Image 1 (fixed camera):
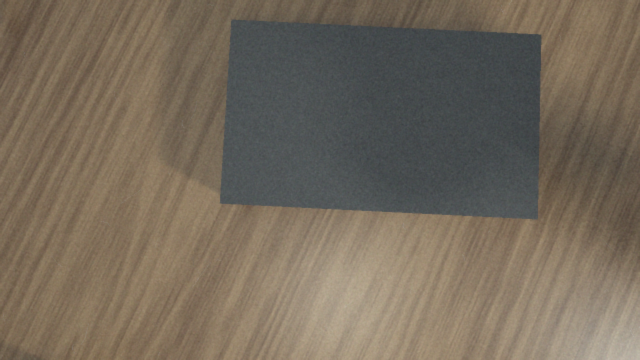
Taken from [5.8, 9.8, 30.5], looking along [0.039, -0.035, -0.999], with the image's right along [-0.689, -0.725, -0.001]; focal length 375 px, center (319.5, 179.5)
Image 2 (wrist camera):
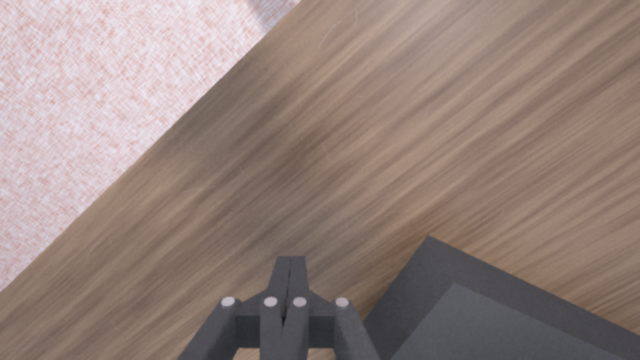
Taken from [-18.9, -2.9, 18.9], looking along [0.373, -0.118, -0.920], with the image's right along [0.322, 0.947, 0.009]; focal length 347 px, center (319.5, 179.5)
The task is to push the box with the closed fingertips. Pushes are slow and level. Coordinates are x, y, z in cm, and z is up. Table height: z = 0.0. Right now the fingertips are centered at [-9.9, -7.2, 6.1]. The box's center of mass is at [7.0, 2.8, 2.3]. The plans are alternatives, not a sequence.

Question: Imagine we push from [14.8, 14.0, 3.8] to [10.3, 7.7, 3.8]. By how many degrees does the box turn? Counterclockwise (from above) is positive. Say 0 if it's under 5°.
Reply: 0

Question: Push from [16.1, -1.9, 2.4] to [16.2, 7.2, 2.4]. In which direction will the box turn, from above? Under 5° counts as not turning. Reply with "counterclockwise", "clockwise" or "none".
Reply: counterclockwise

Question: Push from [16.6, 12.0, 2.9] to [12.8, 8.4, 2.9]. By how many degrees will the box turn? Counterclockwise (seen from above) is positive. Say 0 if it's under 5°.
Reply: 0

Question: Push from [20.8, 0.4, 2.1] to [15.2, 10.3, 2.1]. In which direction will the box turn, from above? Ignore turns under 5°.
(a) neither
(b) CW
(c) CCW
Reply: c

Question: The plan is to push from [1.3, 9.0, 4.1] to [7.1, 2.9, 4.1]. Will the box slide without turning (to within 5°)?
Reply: Yes.

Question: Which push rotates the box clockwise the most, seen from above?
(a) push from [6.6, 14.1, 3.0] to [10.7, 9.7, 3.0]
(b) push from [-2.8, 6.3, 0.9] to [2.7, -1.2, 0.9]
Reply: (a)
